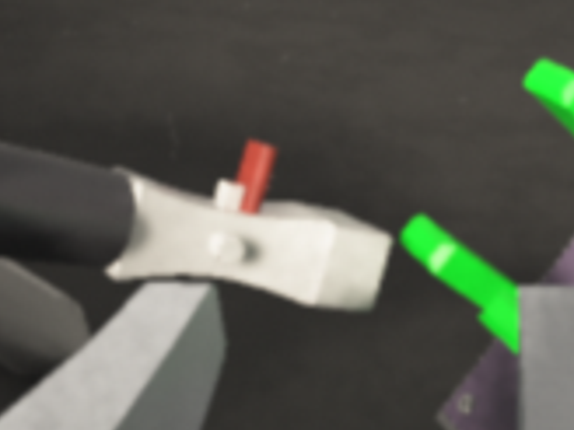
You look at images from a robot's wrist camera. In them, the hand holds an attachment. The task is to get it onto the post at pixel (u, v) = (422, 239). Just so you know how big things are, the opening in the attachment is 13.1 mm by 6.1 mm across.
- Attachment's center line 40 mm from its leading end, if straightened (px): [139, 120]
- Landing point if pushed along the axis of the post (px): [365, 267]
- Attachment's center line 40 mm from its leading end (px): [86, 215]
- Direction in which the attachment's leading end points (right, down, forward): [0.76, 0.22, 0.61]
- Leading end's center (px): [353, 259]
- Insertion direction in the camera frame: [0.59, 0.53, 0.60]

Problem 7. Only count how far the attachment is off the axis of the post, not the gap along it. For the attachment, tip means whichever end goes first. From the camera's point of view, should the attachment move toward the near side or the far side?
Toward the near side.

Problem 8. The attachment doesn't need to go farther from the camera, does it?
No, it doesn't.
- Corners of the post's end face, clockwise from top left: [414, 220], [441, 245], [430, 258], [403, 233]

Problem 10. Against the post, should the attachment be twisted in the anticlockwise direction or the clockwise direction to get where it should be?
clockwise

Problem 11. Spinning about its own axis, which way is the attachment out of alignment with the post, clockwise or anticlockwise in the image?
It's out anticlockwise.
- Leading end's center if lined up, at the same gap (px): [410, 230]

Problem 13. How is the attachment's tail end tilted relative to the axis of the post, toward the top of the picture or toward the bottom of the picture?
Down

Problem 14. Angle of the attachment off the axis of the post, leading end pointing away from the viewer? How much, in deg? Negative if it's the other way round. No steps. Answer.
-2
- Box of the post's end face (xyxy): [403, 220, 441, 258]
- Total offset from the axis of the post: 11.8 mm
